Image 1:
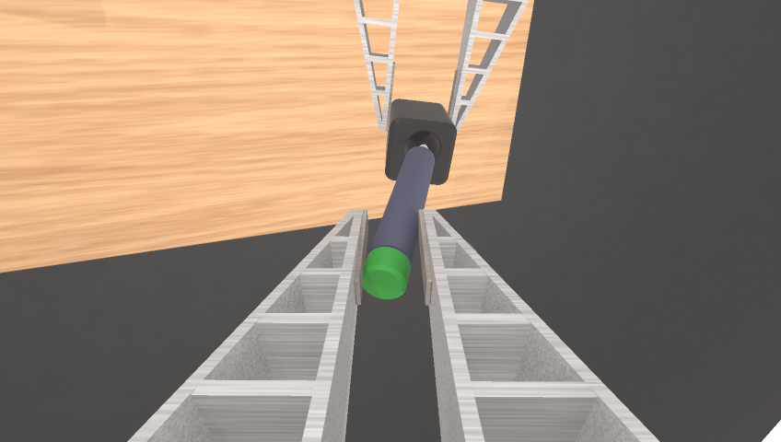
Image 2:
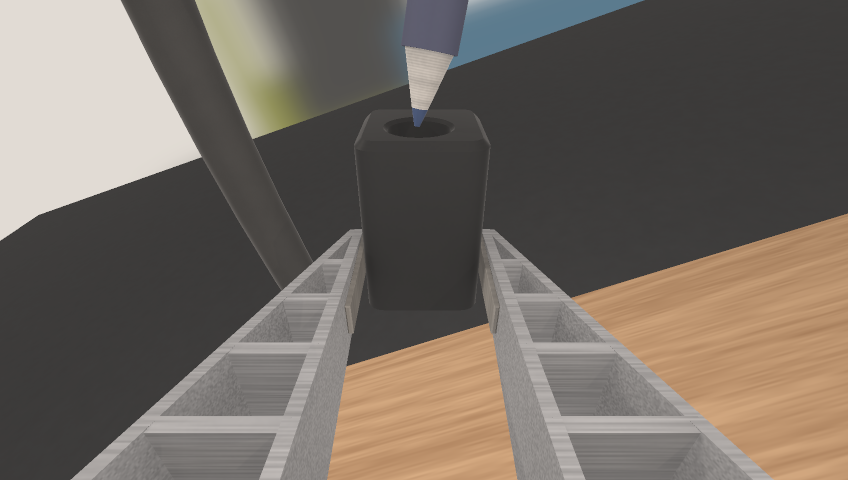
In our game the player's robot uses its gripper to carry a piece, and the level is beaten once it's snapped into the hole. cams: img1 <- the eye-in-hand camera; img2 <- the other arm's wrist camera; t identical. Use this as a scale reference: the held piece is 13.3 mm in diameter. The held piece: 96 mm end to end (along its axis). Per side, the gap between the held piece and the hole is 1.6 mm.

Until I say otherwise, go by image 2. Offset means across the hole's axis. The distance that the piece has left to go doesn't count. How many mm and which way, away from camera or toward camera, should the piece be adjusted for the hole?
2.1 mm away from the camera.

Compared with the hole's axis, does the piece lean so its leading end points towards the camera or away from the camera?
Towards

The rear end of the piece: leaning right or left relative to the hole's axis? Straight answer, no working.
Right

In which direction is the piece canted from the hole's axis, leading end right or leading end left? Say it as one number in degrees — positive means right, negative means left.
-10
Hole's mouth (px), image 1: (422, 148)
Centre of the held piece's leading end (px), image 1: (424, 144)
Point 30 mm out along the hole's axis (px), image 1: (427, 170)
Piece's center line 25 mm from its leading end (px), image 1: (417, 168)
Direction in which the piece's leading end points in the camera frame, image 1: [0.20, -0.58, 0.79]
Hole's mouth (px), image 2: (419, 126)
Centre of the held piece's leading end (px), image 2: (416, 126)
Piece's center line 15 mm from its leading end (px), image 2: (427, 60)
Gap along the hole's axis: 0.7 mm
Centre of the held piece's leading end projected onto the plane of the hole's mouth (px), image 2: (416, 129)
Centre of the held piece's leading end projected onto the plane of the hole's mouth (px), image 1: (424, 144)
